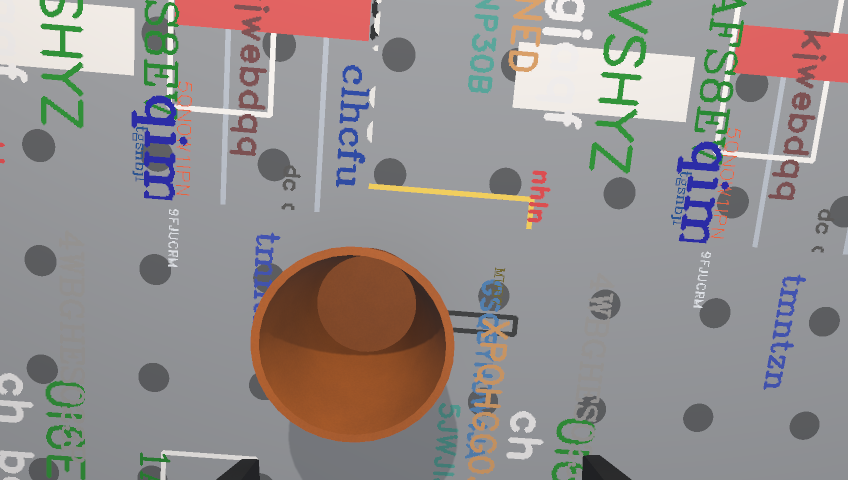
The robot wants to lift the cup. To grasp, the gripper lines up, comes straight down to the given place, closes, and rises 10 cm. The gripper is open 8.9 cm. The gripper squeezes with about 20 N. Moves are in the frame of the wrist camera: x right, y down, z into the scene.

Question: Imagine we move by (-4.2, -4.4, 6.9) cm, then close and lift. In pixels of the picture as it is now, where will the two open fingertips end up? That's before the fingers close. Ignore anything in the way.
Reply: (199, 291) and (427, 289)

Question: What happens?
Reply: The fingers miss it, and close on air.

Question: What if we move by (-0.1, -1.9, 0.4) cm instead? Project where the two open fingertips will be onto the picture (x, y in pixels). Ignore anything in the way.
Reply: (260, 399) and (575, 395)

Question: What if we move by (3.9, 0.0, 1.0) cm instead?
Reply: (403, 458) and (706, 455)

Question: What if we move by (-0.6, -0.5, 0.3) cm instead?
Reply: (241, 451) and (558, 448)

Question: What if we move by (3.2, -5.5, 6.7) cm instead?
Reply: (389, 264) and (618, 262)

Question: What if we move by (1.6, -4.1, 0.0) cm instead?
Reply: (317, 324) and (639, 321)
